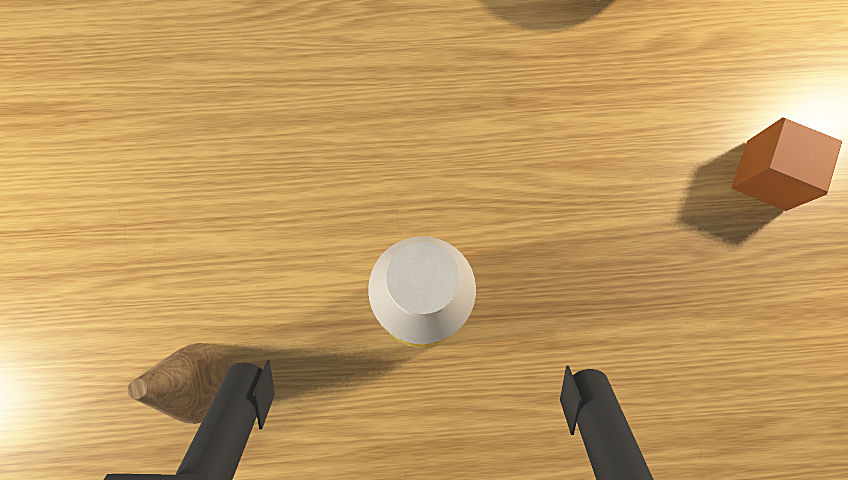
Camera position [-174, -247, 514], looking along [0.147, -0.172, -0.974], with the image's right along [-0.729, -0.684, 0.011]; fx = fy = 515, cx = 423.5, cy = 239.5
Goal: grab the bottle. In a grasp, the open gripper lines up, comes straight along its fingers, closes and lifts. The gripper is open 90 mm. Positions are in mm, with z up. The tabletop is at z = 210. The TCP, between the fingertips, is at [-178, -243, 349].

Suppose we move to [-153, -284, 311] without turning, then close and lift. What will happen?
It's held firmly, and lifts cleanly.

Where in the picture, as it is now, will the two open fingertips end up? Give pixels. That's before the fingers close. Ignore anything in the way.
[331, 252] and [555, 256]

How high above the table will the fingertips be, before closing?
101 mm
